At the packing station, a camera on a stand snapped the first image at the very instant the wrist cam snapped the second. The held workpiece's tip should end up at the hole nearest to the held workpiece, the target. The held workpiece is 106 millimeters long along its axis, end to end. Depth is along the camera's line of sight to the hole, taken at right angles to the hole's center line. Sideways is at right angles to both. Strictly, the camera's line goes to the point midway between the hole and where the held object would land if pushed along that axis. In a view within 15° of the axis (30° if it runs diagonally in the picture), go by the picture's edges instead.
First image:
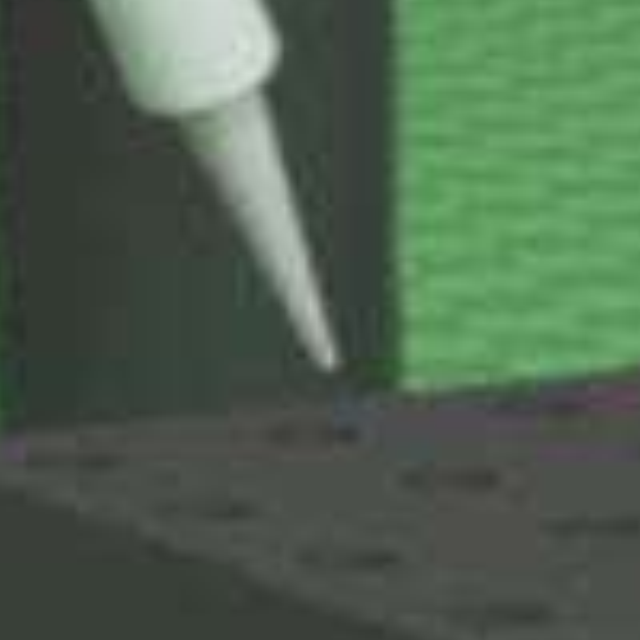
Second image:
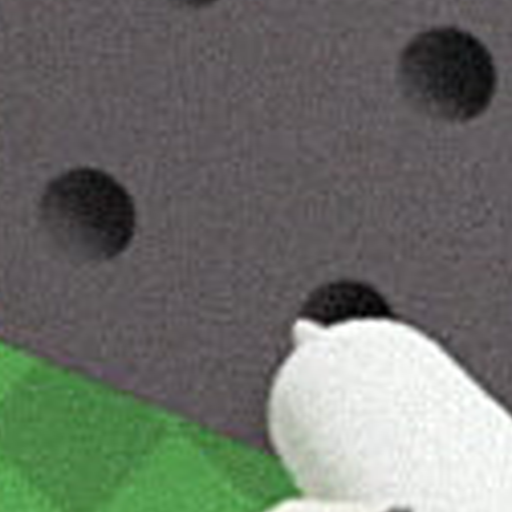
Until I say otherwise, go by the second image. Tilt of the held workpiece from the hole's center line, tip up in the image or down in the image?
up
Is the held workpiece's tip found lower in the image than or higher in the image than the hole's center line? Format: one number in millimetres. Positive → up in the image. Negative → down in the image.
1.2
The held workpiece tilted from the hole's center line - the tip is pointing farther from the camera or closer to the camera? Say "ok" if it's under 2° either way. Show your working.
Tip at [303, 330]
50 mm back along its center line: [404, 458]
If it were straight, that would be at [24, 448]
The difference has a component of 294.7 px closer to the camera
At about 14.16 px/mm, that's 294.7 / 14.16 = 20.8 mm
Its rear end leans asin(20.8 / 50) = 25° that way, so its tip points farther from the camera
=> farther
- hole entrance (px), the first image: [311, 434]
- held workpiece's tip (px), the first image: [326, 363]
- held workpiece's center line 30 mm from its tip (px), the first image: [219, 105]
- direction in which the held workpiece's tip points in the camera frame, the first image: [0.22, 0.78, 0.59]
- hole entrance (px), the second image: [347, 326]
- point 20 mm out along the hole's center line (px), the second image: [262, 363]
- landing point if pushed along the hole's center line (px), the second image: [330, 319]
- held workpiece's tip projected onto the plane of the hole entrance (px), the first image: [327, 432]
